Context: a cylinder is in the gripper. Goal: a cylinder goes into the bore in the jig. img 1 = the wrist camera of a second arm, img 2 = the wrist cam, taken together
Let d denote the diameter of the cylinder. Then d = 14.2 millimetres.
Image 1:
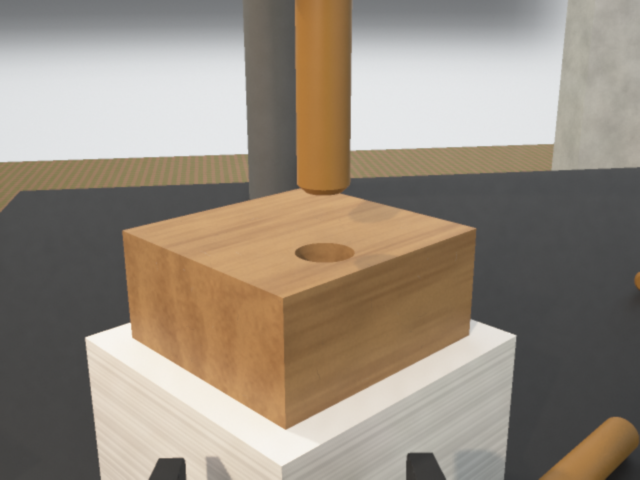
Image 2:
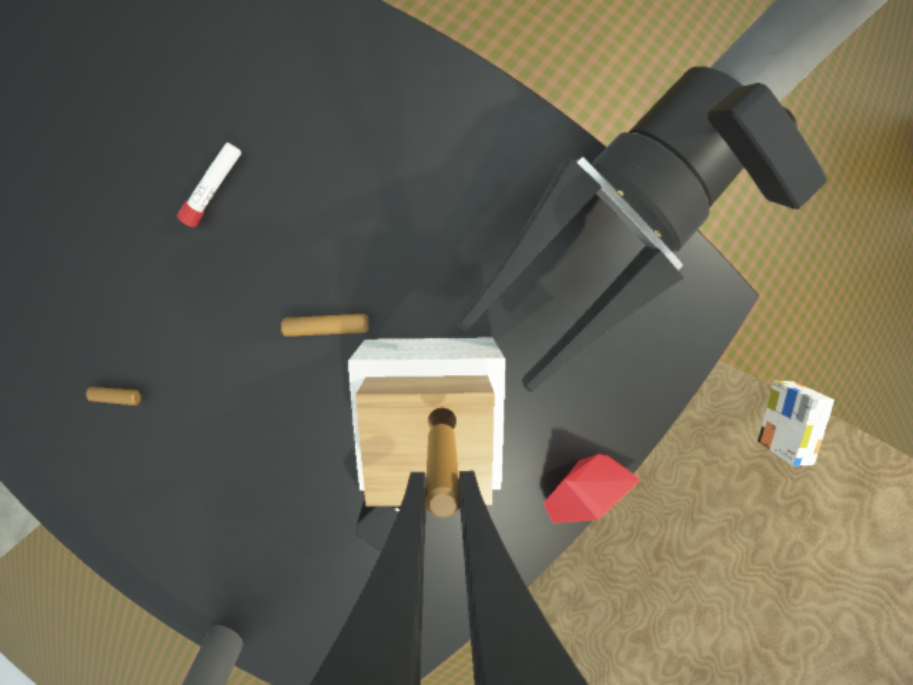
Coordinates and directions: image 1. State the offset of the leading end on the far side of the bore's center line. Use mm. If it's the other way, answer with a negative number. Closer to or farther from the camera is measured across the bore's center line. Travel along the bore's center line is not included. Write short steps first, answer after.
Image 1: leading end at (323, 190), bore at (324, 252)
Image 2: leading end at (441, 434), bore at (442, 421)
Let g be the gap along the axis, d the offset away from image 1's camera, and s the offset to the right in image 1
s ≈ -0.3 mm
In image 1 it looks 16.5 mm out along the axis: 0.94 g + 0.33 d = 16.5
In image 2 it looks -0.4 mm across the axis (right is positive): -0.7 d - 0.72 s = -0.4
Solving: g = 17.2 mm, d = 0.9 mm
Answer: 0.9
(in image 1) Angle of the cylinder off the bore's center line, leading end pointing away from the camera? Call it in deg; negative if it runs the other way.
0
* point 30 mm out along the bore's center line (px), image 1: (324, 144)
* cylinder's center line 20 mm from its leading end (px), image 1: (323, 116)
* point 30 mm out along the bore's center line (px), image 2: (442, 443)
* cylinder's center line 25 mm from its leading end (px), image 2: (442, 456)
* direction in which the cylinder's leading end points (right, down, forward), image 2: [-0.04, -0.22, 0.98]
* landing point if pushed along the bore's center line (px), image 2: (441, 422)
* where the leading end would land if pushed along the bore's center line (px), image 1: (323, 251)
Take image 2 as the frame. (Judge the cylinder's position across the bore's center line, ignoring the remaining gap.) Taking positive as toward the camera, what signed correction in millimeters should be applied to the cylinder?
+0.8 mm
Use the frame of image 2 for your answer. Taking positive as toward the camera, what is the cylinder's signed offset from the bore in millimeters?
-0.8 mm
